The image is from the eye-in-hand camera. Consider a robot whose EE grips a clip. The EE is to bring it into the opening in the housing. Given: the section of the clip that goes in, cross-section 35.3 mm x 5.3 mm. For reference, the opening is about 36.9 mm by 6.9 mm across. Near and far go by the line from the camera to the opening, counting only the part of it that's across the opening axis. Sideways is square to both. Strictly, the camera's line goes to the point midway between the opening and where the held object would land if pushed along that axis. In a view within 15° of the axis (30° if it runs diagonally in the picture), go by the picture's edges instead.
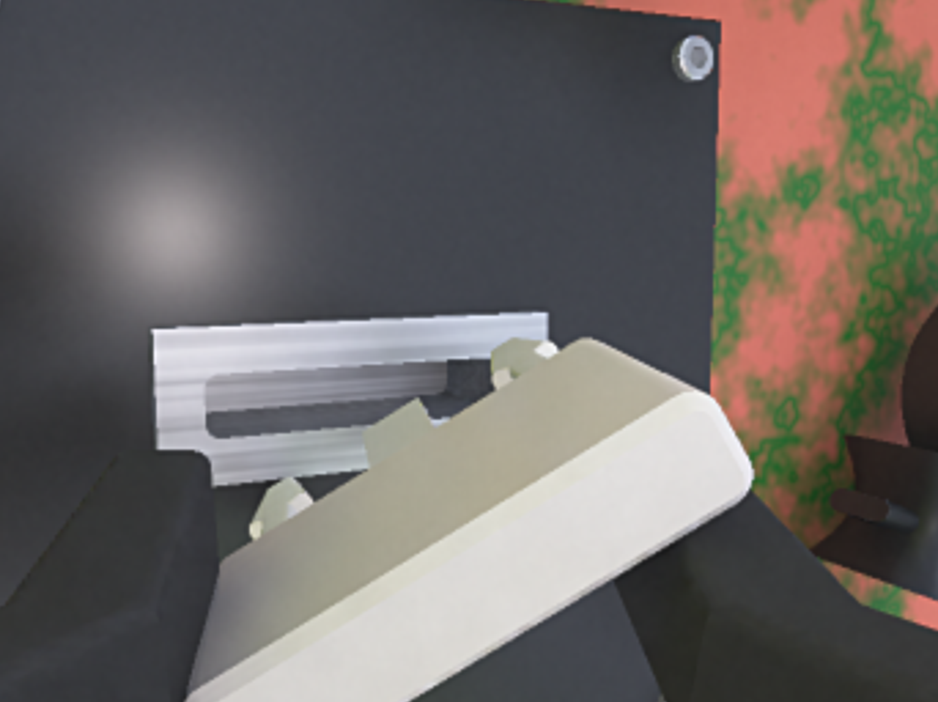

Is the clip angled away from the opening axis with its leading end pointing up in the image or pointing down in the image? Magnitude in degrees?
up, 11°
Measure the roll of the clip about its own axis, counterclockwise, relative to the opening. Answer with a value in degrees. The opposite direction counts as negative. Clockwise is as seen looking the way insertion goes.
32
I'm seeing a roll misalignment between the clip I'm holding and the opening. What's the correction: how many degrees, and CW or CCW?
32° CW
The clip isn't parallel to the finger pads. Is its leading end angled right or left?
left
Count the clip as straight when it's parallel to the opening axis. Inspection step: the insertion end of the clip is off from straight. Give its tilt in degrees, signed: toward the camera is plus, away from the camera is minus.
-15°
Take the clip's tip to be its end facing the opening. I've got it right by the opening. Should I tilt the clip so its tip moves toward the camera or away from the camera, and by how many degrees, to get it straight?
Tip toward the camera, 15°
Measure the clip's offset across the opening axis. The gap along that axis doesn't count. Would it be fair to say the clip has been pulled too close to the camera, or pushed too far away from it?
pushed
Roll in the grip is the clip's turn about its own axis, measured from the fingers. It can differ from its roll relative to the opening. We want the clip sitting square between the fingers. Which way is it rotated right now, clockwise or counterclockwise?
Right now it's rotated counterclockwise, by 32°.
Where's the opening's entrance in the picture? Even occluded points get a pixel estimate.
[369, 395]
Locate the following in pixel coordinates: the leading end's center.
[402, 433]
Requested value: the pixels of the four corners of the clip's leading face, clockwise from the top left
[264, 491], [516, 334], [540, 376], [290, 530]
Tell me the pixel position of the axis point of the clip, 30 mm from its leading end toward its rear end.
[444, 542]
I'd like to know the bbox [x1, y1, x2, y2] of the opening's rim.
[203, 355, 511, 440]
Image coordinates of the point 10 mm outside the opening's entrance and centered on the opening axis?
[406, 408]
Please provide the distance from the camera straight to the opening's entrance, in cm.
9.6 cm
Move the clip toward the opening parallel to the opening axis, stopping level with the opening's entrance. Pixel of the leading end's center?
[383, 425]
